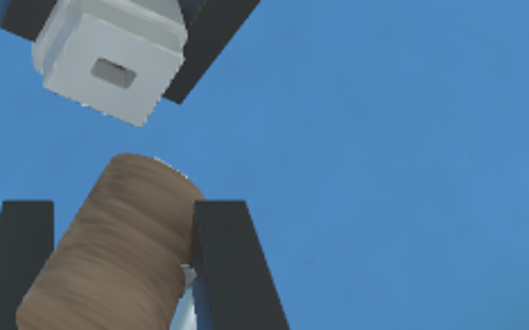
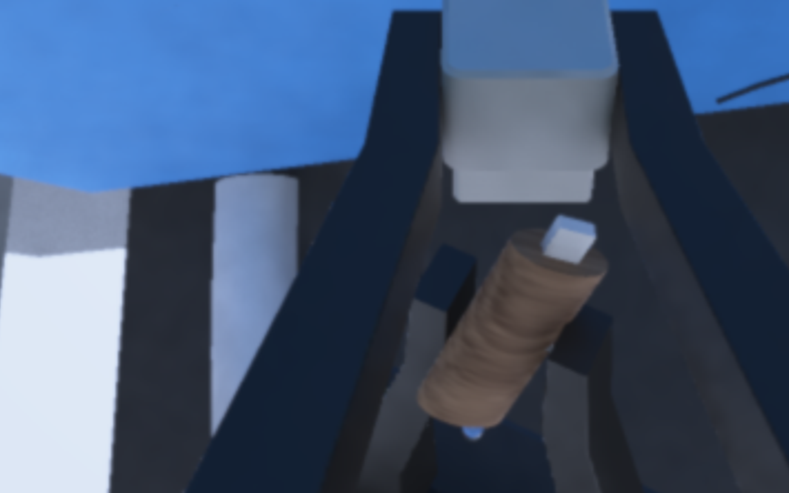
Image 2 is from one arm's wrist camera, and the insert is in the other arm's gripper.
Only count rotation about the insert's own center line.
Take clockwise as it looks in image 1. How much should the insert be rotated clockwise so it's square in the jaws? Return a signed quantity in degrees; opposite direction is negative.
-28

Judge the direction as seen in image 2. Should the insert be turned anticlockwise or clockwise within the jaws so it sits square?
Clockwise

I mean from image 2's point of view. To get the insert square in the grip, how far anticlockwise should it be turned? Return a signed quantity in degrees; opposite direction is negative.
-28

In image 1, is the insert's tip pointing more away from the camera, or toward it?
Away
